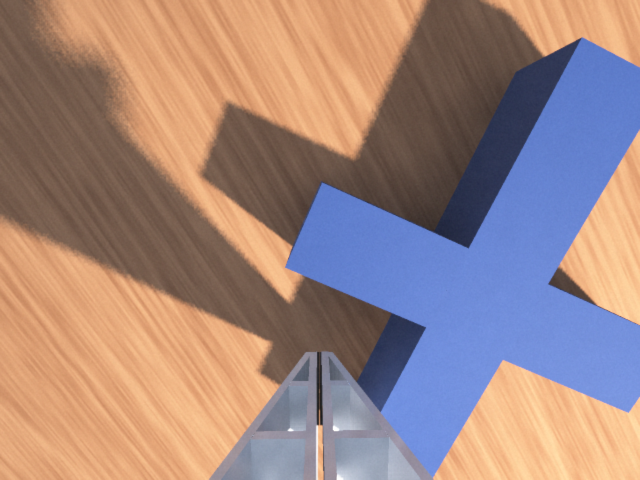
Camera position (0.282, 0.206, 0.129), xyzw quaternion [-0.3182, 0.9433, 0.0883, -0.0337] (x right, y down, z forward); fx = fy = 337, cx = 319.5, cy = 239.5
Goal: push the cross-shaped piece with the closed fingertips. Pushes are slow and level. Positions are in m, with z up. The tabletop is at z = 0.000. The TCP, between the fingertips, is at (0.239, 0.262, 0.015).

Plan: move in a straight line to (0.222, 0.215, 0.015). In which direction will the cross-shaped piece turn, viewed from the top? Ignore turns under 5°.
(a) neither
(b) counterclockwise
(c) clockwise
a

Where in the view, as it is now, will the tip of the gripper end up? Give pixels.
(435, 300)

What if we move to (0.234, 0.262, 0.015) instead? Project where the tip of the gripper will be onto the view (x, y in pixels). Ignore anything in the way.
(328, 376)
